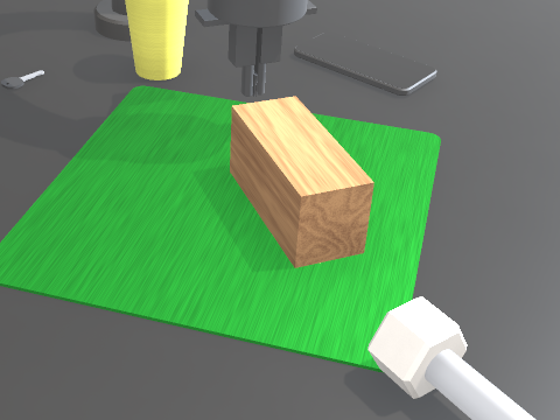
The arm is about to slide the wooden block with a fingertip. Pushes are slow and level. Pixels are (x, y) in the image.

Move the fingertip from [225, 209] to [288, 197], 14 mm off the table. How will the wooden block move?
It slides along with almost no turn.
